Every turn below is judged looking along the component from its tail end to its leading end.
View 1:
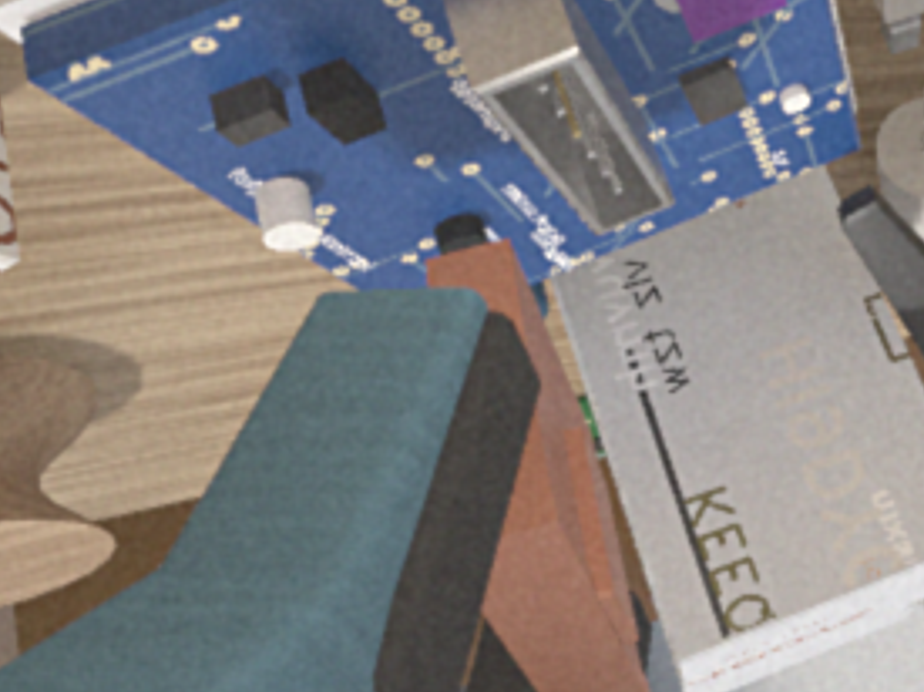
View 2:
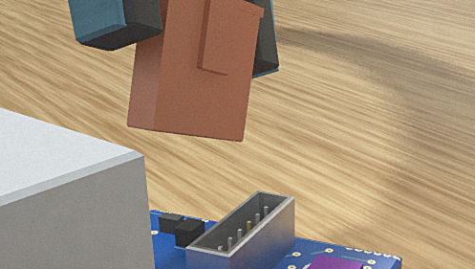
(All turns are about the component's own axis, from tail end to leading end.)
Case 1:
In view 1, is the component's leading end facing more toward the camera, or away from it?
Away
